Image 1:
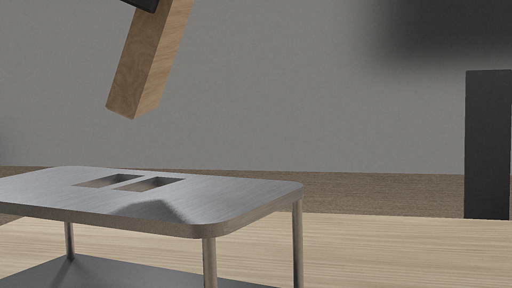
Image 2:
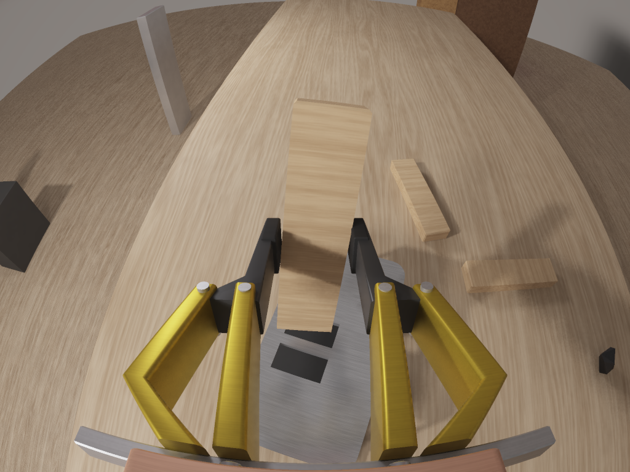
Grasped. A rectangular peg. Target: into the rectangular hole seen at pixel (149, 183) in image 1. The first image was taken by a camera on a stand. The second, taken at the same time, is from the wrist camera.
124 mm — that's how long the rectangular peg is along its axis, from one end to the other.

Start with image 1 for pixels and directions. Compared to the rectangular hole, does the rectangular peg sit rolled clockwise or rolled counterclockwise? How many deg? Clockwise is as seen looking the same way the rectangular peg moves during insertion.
Counterclockwise, 18°
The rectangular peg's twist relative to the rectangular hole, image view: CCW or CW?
CCW
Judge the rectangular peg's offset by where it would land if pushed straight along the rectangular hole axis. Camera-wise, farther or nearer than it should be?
Farther
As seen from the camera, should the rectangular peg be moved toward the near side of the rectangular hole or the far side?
near
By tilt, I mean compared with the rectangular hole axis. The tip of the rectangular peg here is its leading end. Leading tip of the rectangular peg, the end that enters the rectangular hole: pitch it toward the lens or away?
Toward the lens
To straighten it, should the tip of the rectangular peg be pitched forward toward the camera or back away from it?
The tip should be pitched forward toward the camera.
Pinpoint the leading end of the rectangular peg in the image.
(131, 108)
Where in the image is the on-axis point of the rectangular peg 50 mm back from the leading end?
(163, 12)
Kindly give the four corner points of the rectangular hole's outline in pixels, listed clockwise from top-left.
(110, 189), (156, 176), (186, 178), (141, 192)
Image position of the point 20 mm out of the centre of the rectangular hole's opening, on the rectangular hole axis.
(147, 143)
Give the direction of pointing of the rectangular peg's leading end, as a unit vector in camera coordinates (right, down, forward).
[-0.36, 0.88, 0.30]
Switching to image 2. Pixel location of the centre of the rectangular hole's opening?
(312, 328)
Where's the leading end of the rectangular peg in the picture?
(303, 322)
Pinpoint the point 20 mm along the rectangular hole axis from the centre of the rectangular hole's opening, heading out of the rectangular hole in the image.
(311, 319)
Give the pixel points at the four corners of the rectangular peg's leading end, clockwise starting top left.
(280, 313), (327, 317), (328, 331), (278, 328)
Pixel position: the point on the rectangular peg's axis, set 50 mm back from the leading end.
(312, 252)
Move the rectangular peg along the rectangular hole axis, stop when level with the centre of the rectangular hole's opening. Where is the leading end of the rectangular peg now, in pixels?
(305, 340)
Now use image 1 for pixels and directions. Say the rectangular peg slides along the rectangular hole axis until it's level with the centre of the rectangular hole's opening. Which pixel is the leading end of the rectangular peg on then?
(136, 182)
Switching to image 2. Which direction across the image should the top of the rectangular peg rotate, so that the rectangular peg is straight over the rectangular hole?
Left
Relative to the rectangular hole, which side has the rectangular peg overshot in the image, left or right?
Left
